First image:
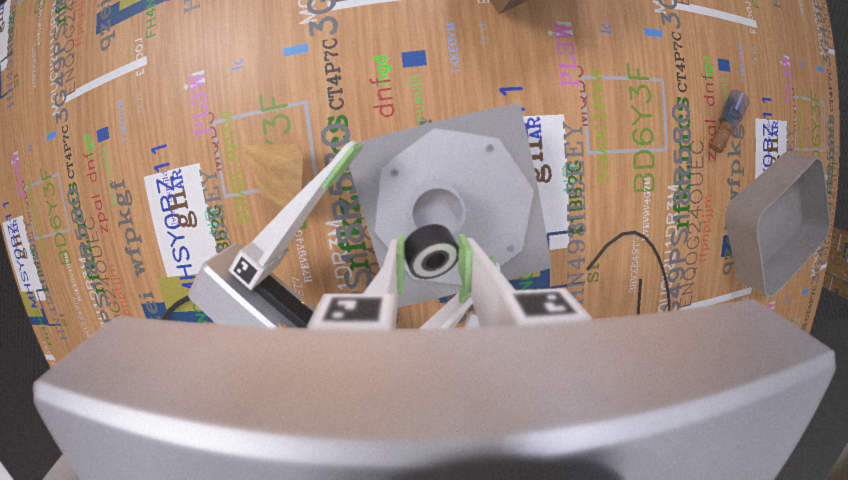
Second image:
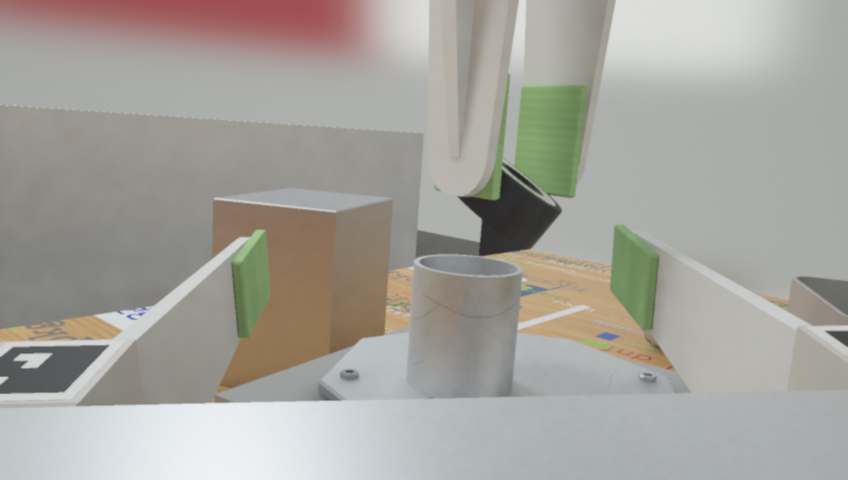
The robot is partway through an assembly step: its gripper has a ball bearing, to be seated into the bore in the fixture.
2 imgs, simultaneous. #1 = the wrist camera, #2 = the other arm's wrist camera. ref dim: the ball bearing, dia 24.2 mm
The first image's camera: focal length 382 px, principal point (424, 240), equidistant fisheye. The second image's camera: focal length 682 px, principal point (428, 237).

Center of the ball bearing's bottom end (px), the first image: (427, 244)
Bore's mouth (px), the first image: (437, 213)
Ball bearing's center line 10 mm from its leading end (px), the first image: (434, 259)
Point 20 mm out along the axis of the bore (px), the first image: (440, 223)
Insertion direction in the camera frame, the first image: [-0.03, -0.27, 0.96]
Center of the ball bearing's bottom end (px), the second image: (491, 214)
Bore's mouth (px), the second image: (468, 264)
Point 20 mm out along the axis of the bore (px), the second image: (474, 185)
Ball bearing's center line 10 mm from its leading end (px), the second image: (518, 180)
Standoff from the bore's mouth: 14.5 mm
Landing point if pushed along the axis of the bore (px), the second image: (485, 276)
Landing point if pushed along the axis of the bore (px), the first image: (426, 236)

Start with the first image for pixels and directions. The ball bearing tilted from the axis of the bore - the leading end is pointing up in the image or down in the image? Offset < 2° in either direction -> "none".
Up

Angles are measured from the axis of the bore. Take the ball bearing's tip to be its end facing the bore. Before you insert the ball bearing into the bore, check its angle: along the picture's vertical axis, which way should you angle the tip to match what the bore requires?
Down

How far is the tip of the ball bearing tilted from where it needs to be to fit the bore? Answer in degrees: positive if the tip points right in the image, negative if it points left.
-18°

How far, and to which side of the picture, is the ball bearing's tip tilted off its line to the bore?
18° to the left

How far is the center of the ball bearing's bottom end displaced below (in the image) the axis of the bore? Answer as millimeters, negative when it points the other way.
+11.3

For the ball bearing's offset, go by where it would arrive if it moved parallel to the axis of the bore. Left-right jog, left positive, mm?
-5.8 mm

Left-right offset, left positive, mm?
5.8 mm

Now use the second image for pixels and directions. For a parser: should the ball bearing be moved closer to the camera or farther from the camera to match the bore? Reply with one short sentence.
It should be moved farther from the camera.
